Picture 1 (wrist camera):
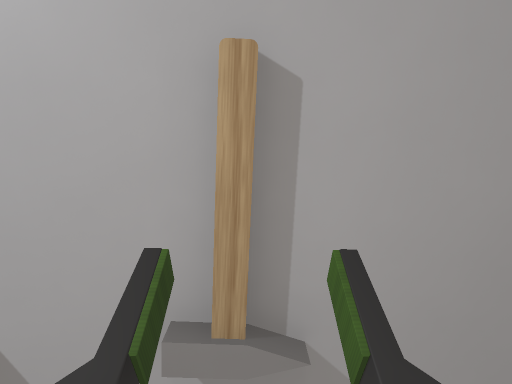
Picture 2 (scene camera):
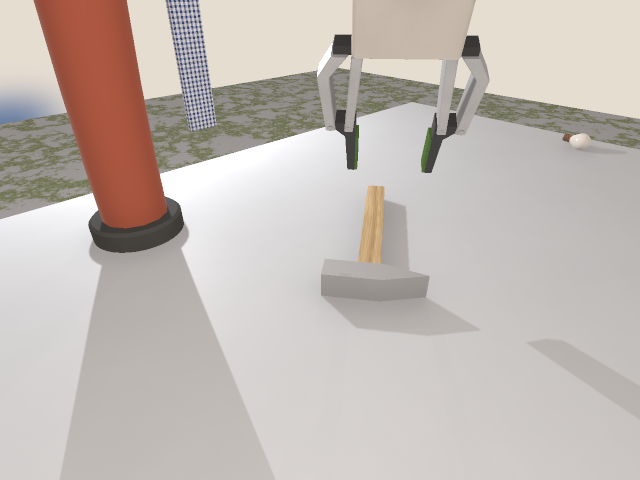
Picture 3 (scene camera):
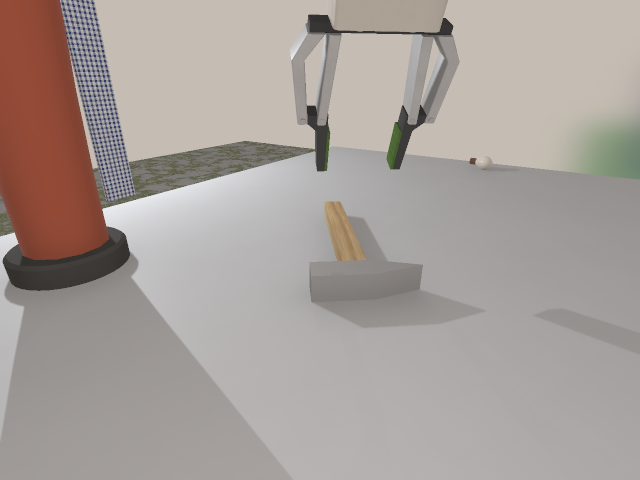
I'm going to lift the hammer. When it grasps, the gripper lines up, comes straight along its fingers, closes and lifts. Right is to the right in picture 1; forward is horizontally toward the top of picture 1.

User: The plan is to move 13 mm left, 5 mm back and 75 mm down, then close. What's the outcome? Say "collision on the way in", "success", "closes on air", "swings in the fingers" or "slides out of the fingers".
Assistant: success

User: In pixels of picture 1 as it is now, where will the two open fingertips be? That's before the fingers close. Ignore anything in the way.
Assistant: [181, 224] and [278, 225]
